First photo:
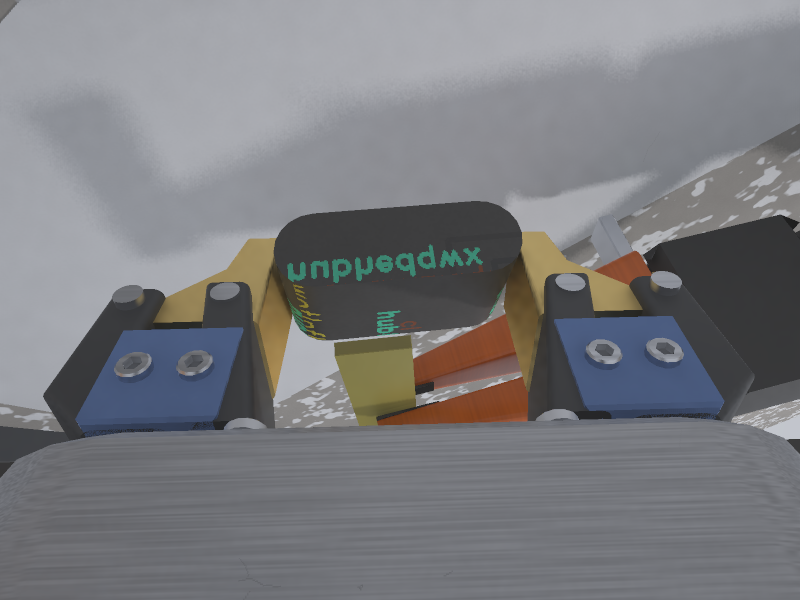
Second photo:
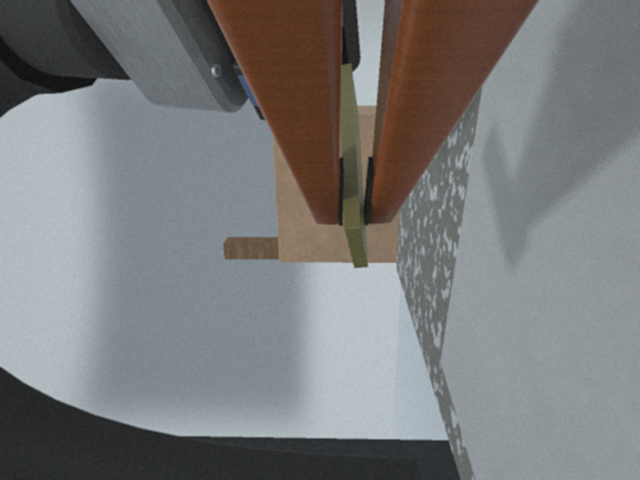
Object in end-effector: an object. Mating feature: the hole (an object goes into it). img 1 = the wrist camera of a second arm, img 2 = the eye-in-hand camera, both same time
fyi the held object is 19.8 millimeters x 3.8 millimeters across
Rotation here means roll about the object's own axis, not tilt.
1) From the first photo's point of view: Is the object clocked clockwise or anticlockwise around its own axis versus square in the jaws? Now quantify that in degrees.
9° clockwise
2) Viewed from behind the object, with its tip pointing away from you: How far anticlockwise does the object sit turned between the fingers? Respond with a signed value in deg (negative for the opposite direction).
+9
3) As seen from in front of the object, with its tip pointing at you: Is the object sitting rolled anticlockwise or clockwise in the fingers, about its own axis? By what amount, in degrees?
9° clockwise
